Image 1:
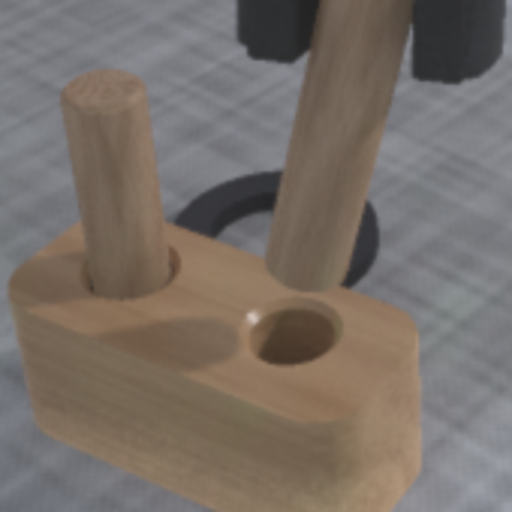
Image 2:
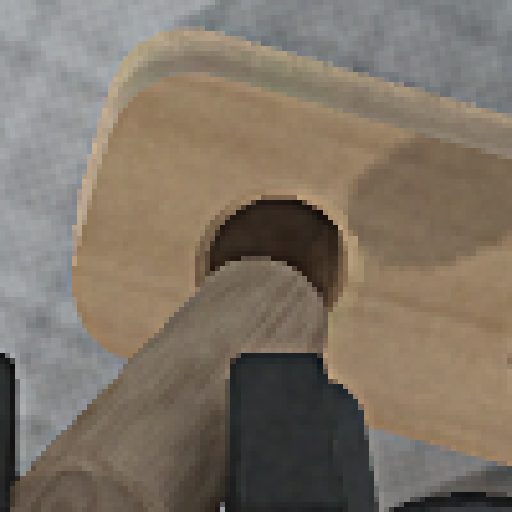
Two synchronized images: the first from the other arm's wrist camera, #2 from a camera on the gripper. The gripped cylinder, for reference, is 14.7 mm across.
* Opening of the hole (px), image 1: (291, 330)
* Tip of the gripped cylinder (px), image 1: (305, 267)
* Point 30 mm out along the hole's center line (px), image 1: (279, 195)
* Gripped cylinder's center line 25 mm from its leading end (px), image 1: (330, 160)
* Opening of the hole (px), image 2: (278, 269)
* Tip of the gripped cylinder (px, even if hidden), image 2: (260, 324)
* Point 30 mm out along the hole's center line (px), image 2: (297, 346)
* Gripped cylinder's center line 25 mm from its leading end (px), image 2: (209, 388)
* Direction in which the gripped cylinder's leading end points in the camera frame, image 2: [0.25, -0.30, 0.92]
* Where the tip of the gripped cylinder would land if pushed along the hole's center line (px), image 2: (254, 291)
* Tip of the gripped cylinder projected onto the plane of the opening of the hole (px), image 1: (309, 323)

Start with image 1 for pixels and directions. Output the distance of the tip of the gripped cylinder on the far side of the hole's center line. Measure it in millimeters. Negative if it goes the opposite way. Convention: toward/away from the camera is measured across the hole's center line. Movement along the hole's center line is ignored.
1

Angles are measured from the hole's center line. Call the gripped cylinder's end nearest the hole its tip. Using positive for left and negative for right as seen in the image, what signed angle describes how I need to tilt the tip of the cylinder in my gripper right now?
-12.9°

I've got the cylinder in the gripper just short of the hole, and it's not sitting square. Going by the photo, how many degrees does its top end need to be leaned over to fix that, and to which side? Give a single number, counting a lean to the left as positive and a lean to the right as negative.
12.9°

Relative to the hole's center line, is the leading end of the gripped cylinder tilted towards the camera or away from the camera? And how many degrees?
6.5 degrees away

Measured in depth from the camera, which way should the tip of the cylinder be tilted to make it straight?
Toward the camera
